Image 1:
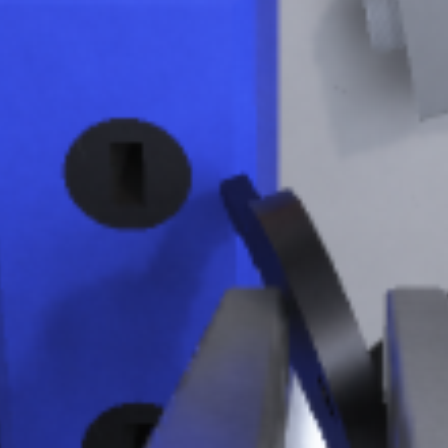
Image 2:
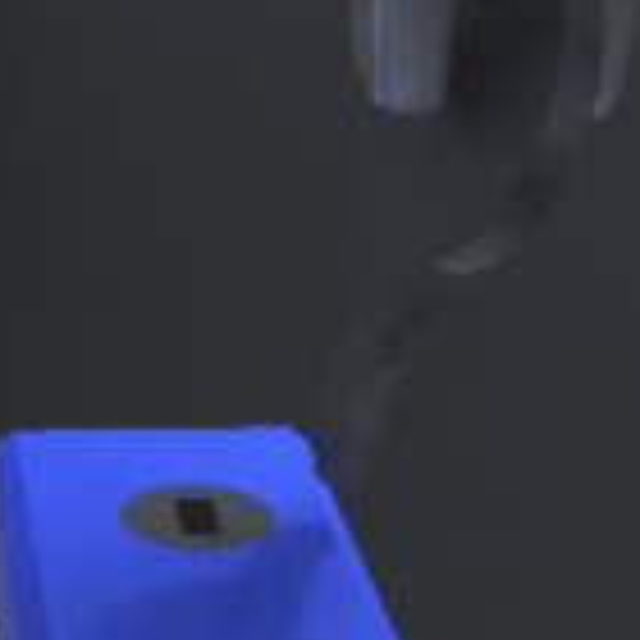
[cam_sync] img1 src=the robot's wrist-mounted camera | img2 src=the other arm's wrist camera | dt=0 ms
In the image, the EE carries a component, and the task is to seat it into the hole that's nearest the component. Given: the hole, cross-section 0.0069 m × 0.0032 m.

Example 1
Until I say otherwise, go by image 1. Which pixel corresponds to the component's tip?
[234, 193]
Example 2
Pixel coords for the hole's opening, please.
[127, 174]
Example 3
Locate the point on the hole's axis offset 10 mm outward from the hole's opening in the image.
[115, 223]
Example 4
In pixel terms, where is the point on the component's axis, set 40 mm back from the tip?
[350, 393]
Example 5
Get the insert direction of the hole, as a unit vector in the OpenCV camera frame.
[-0.05, -0.43, 0.90]
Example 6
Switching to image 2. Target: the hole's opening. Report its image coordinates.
[198, 516]
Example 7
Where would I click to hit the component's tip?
[331, 481]
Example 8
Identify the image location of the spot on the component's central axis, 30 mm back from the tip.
[465, 109]
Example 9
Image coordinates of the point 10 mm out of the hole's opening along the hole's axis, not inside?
[201, 396]
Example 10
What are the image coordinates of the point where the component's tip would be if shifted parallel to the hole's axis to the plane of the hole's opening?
[329, 515]
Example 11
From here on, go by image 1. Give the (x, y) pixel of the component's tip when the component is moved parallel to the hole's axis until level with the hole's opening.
[236, 179]
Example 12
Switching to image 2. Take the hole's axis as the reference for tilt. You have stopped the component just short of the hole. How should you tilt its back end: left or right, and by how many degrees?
Left, 16°
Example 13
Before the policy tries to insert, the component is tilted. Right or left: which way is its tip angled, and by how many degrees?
Left, 16 degrees
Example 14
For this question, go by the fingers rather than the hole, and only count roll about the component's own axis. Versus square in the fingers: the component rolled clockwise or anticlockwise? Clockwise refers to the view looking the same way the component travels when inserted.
Anticlockwise
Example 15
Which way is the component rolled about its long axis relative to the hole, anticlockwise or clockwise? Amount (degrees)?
Anticlockwise, 15°
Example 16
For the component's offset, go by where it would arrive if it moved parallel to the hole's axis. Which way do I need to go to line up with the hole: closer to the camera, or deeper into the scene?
Closer to the camera.
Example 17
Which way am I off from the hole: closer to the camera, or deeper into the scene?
Deeper into the scene.
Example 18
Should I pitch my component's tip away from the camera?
Yes.
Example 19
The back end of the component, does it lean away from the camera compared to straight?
Yes
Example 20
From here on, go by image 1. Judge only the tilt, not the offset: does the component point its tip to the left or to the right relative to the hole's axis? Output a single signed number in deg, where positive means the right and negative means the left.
-16
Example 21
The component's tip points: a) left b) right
a
